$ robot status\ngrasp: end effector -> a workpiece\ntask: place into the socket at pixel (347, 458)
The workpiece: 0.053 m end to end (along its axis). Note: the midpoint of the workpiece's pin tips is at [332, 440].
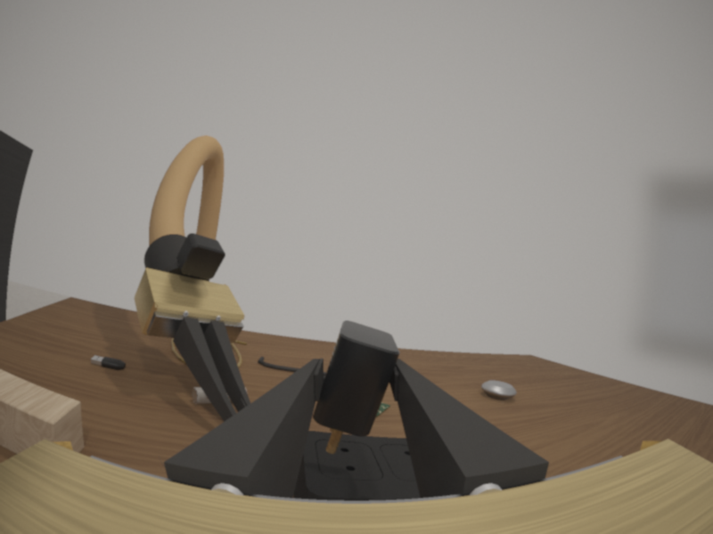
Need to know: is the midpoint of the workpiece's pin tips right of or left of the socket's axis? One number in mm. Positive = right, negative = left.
-9.1
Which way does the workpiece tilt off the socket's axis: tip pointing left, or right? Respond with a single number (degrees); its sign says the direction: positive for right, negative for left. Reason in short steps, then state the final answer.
Tip at [332, 440]
50 mm back along its center line: [366, 341]
If it were straight, that would be at [352, 337]
The difference has a component of 15.1 px right
At about 2.39 px/mm, that's 15.1 / 2.39 = 6.3 mm
Its back end leans asin(6.3 / 50) = 7° that way, so its tip points left
Final answer: -7
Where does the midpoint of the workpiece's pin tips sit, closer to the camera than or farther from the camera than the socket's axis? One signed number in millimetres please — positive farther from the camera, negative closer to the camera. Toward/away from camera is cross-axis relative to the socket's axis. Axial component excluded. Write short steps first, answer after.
Tip at [332, 440], socket at [347, 458]
Gap along the axis ≈ 19.6 mm
Pushed straight in, it lands at [325, 474]
Its miss has a component of 20.0 px closer to the camera
Scale that way ≈ 1.0 px/mm
Offset = 20.0 / 1.0 = 20.0 mm
Final answer: -20.0
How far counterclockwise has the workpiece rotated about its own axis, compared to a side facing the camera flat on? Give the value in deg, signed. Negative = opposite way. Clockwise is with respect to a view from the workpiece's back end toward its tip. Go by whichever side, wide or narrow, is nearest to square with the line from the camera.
+5
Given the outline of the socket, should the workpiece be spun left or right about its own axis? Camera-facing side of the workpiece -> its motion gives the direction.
Right
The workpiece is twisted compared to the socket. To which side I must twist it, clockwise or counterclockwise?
Counterclockwise
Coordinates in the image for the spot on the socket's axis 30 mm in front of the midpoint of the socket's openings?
[358, 409]
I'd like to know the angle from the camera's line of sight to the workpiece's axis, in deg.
60
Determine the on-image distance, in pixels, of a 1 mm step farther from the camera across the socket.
0.9
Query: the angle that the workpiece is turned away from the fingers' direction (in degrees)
89
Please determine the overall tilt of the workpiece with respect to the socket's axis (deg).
8
